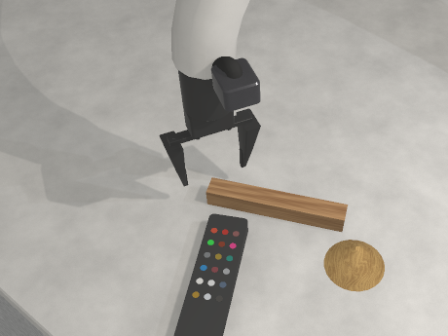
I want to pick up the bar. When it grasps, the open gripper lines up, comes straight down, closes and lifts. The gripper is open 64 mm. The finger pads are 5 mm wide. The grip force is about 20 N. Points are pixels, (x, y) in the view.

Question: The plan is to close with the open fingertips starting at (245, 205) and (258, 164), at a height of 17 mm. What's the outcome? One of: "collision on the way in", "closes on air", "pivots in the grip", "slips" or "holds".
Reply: holds
